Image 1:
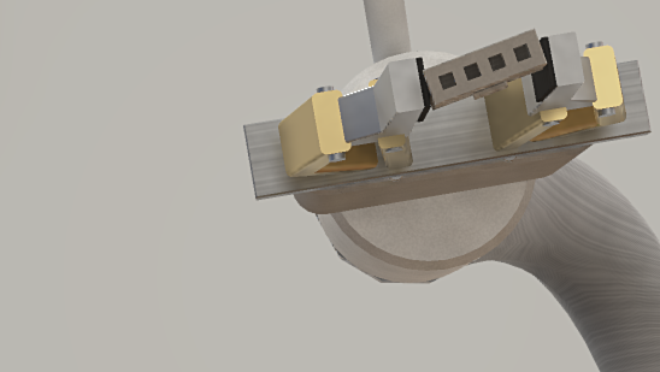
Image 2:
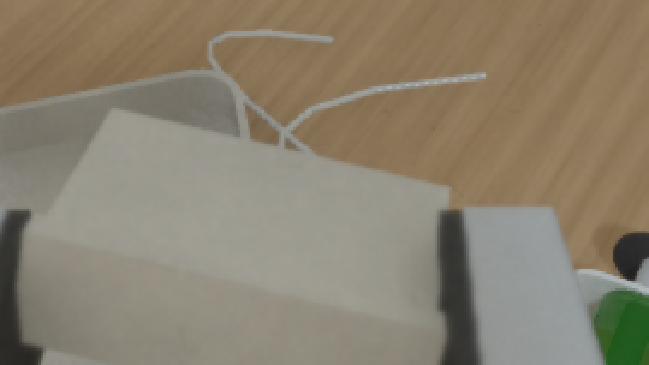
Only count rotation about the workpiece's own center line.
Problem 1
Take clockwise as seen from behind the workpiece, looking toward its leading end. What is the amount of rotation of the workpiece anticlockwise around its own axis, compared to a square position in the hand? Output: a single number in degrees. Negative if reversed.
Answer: -11
